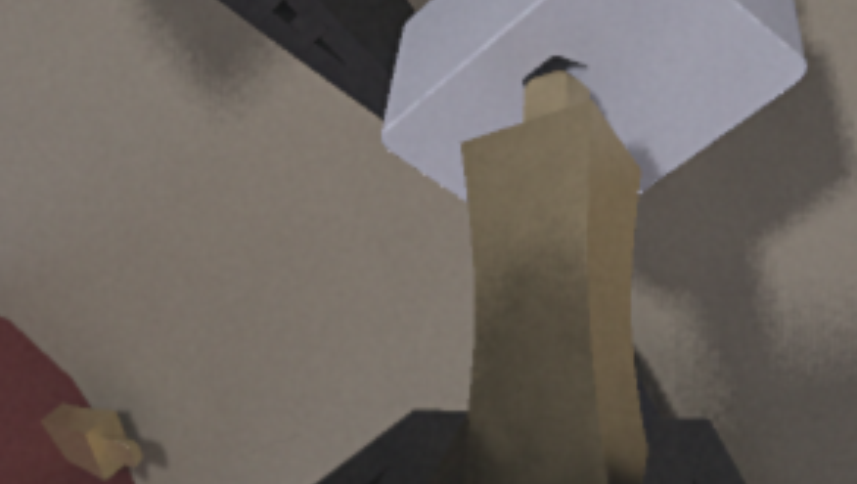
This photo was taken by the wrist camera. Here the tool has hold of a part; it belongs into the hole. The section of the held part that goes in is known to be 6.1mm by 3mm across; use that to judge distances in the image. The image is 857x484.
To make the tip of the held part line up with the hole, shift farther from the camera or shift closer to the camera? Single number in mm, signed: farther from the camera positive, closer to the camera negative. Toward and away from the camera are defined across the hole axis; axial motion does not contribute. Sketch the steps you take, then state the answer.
Tip at (551, 83), hole at (551, 78)
Gap along the axis ≈ 0.7 mm
Pushed straight in, it lands at (552, 78)
Its miss has a component of 0.5 px farther from the camera
Scale that way ≈ 8.73 px/mm
Offset = 0.5 / 8.73 = 0.1 mm
Answer: -0.1
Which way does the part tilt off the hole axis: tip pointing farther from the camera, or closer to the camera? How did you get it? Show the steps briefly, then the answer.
Tip at (551, 83)
30 mm back along its center line: (555, 387)
If it were straight, that would be at (538, 364)
The difference has a component of 23.6 px farther from the camera
At about 8.22 px/mm, that's 23.6 / 8.22 = 2.9 mm
Its back end leans asin(2.9 / 30) = 6° that way, so its tip points closer to the camera
Answer: Closer
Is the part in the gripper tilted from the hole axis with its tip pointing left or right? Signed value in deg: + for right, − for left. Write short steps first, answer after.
Tip at (551, 83)
30 mm back along its center line: (555, 387)
If it were straight, that would be at (538, 364)
The difference has a component of 18.0 px right
At about 14.26 px/mm, that's 18.0 / 14.26 = 1.3 mm
Its back end leans asin(1.3 / 30) = 2° that way, so its tip points left
Answer: -2
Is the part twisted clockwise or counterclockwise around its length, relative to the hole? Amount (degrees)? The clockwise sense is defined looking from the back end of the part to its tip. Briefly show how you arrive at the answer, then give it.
Across its tip, its midline runs from (527, 92) to (576, 75)
Matched to the hole, that would run from (533, 97) to (570, 69)
So it's rolled about 21° clockwise
Answer: Clockwise, 21°
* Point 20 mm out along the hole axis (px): (542, 250)
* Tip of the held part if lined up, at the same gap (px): (551, 83)
